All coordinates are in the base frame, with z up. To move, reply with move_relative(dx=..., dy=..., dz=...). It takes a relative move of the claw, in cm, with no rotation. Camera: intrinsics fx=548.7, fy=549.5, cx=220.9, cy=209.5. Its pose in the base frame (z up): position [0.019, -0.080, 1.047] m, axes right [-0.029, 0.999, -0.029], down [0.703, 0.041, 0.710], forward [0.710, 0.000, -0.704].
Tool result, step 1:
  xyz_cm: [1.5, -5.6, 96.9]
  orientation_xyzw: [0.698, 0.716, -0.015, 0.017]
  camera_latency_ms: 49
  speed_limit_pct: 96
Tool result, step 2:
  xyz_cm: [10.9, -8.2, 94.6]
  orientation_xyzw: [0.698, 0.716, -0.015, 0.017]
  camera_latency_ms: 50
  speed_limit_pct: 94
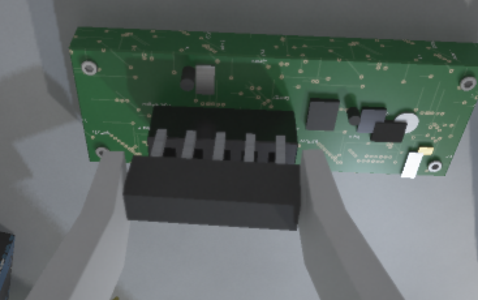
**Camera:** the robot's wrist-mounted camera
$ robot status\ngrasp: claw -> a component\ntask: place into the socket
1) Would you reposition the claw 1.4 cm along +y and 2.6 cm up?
move_relative(dx=0.0, dy=1.4, dz=2.6)
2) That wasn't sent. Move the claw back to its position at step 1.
move_relative(dx=-9.4, dy=2.6, dz=2.3)
